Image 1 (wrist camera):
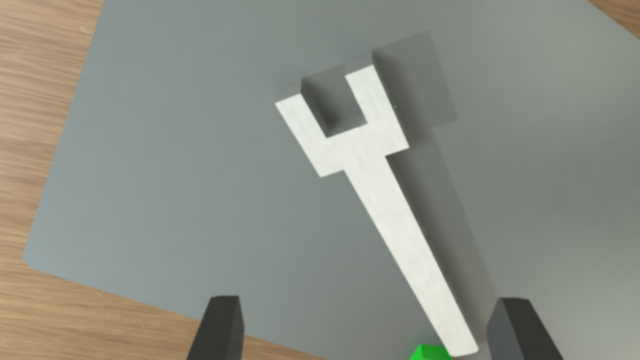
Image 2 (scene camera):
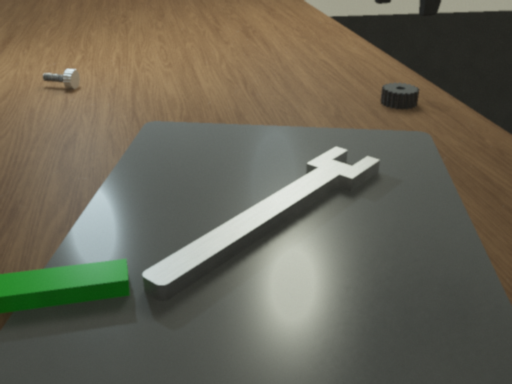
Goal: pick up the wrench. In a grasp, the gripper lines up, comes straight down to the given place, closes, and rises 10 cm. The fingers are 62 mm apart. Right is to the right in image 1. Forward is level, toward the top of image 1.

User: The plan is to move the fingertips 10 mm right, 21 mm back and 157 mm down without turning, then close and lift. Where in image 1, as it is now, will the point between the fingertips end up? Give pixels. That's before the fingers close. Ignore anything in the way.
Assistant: (364, 64)

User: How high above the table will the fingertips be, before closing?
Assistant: 10 mm

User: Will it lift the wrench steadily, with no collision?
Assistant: No
